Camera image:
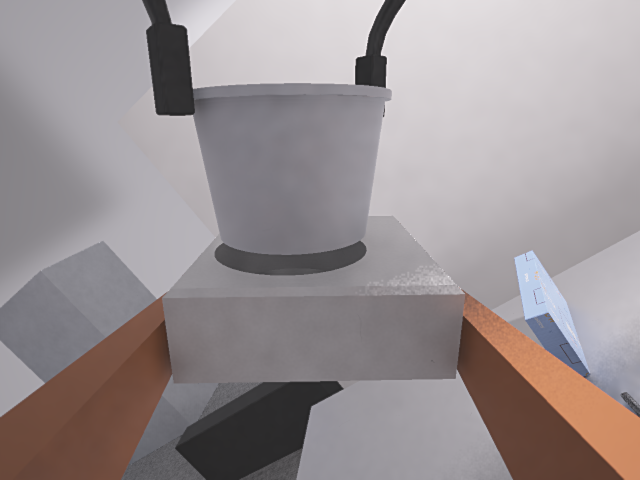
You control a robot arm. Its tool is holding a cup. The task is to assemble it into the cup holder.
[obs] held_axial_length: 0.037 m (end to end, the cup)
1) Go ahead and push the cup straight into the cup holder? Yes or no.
Yes. It's lined up and straight, so slide it straight in.
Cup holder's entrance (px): (291, 247)
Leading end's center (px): (294, 231)
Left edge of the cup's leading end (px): (221, 233)
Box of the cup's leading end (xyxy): [221, 214, 365, 254]
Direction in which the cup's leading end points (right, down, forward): [0.01, 0.96, 0.29]
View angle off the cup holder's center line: 72°
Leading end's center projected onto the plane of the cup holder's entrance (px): (294, 247)
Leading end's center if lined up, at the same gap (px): (291, 231)
